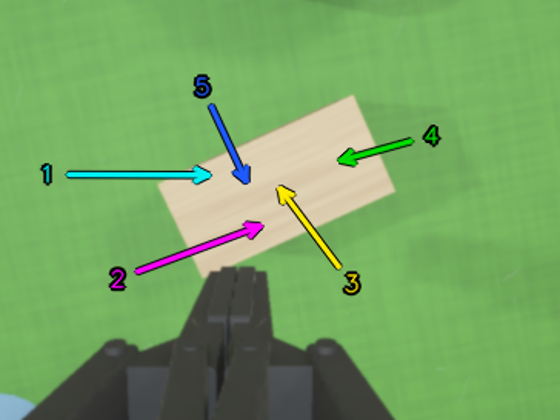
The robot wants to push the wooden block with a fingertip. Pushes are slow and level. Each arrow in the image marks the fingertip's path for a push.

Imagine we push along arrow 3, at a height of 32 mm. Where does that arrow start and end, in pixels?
From (338, 266) to (280, 188)

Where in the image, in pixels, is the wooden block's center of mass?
(276, 180)

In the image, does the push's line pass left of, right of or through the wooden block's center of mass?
Through it

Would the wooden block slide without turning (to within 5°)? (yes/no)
yes
